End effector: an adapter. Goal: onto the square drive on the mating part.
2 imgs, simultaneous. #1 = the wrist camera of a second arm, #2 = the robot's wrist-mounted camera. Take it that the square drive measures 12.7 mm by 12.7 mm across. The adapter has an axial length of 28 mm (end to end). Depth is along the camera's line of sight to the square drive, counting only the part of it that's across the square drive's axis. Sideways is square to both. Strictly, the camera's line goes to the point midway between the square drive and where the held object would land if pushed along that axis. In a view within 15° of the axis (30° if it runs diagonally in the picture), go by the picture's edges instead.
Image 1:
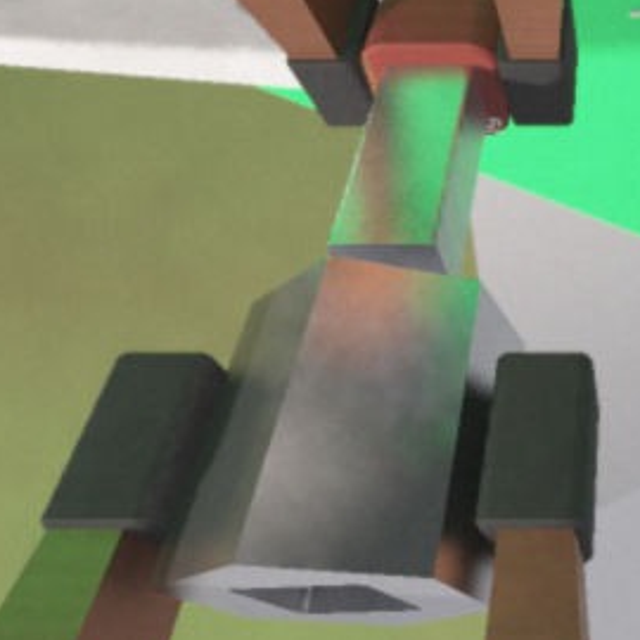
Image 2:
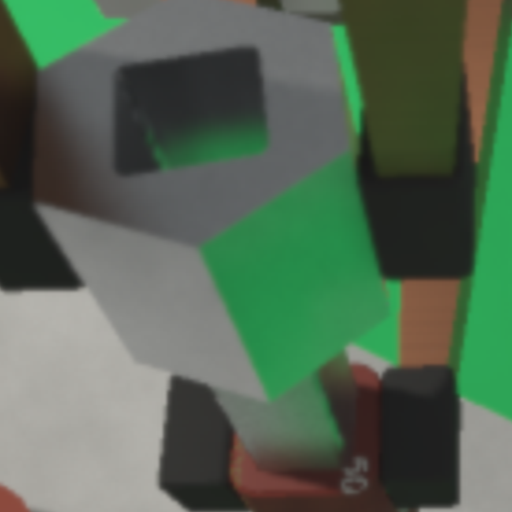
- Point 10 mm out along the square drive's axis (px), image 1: (375, 350)
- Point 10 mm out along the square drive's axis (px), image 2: (237, 262)
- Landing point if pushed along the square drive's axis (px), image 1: (407, 272)
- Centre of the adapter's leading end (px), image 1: (395, 322)
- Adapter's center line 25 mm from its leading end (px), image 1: (338, 565)
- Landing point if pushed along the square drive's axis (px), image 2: (272, 311)
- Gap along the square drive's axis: 7 mm
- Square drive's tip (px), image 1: (394, 272)
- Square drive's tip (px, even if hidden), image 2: (258, 311)
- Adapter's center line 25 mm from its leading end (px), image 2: (198, 129)

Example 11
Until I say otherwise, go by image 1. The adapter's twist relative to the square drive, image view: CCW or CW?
CCW

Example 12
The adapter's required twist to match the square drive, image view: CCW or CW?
CW
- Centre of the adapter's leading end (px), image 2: (259, 279)

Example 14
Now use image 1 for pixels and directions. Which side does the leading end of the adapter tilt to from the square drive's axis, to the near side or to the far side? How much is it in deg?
0°
